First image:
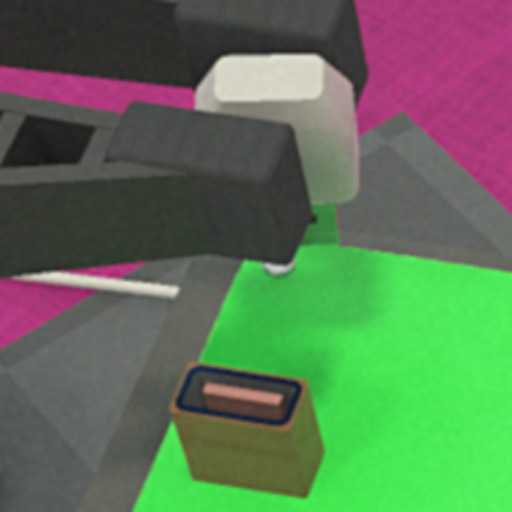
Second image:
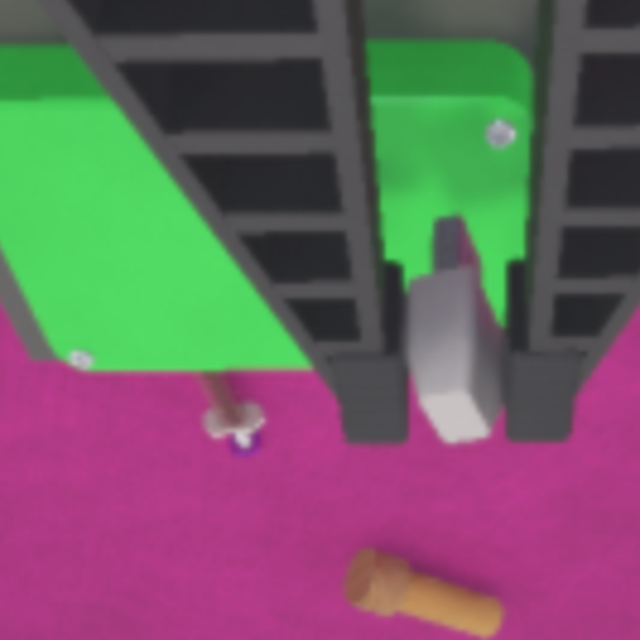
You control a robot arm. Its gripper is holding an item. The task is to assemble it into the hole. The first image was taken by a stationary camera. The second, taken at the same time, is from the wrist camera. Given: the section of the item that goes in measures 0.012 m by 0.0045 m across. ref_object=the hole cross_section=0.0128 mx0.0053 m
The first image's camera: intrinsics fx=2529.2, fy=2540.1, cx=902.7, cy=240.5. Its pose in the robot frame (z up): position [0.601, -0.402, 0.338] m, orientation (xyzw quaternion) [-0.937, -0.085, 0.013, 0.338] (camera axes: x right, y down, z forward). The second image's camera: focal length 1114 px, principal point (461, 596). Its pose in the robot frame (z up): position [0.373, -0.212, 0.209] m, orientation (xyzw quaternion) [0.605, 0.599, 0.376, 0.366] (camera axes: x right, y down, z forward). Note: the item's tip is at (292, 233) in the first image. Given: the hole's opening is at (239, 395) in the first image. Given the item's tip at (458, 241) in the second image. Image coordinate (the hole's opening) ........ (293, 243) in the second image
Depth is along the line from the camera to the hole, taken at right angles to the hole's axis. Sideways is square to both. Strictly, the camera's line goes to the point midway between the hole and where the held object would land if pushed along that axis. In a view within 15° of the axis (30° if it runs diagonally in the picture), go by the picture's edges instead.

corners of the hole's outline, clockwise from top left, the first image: (195, 370), (296, 386), (282, 421), (180, 404)
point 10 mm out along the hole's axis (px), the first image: (224, 345)
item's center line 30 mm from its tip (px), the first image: (269, 79)
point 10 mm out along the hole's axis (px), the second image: (290, 295)
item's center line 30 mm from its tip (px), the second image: (455, 416)
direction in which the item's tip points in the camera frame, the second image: [0.01, -0.92, 0.38]
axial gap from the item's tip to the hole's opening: 1.3 mm
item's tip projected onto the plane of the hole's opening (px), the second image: (458, 235)
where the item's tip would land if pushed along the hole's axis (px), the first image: (293, 239)
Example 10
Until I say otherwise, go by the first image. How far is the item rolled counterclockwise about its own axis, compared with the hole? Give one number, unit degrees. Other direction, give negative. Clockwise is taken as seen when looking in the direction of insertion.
16.8
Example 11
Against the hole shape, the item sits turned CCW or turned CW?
CCW
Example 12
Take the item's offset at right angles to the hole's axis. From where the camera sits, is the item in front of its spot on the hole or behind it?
behind
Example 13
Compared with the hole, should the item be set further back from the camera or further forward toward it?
Further forward
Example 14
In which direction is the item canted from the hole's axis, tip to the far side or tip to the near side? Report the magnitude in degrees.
far side, 3.6°
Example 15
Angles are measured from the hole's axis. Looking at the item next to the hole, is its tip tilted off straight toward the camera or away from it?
Its tip is tilted off away from the camera.
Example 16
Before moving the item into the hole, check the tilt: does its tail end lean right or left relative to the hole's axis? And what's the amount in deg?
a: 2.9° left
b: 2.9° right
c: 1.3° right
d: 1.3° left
b
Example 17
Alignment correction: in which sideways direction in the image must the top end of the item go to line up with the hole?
Left
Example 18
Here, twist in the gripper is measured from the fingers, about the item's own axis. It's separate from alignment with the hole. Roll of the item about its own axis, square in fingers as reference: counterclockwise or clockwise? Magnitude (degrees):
counterclockwise, 16.5°
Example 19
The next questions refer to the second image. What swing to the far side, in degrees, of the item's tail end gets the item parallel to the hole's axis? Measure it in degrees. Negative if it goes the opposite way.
-4.4
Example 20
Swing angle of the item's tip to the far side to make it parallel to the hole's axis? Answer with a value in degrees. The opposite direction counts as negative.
4.4
